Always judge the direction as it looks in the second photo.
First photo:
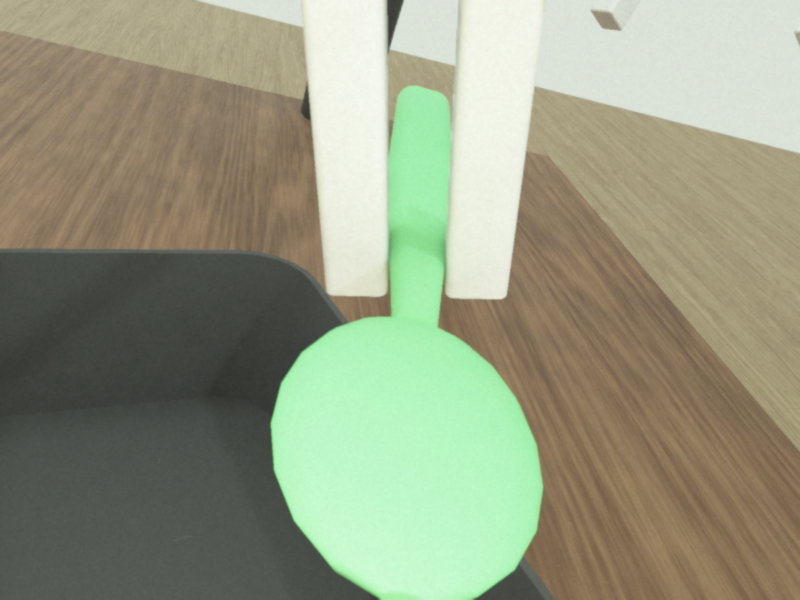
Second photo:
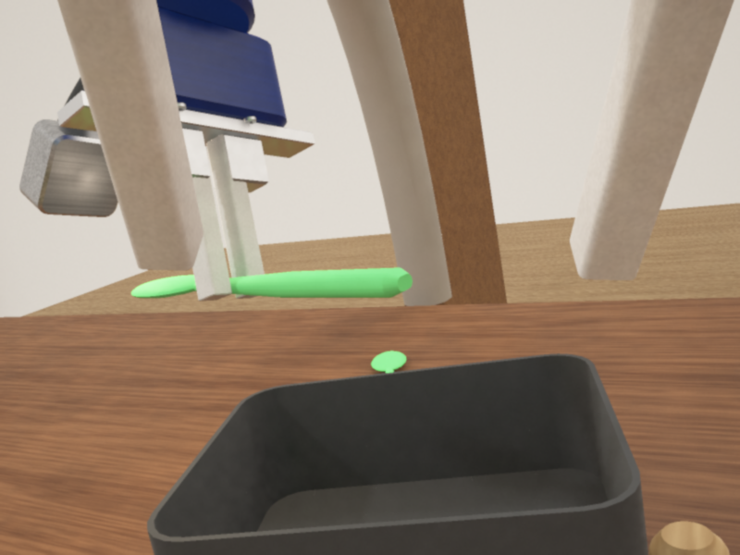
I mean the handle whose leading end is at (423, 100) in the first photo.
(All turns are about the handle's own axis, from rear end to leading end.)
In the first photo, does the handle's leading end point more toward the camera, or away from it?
Away
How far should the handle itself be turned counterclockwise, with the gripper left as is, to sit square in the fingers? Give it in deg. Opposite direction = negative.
-14.8
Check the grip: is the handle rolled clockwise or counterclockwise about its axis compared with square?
Counterclockwise
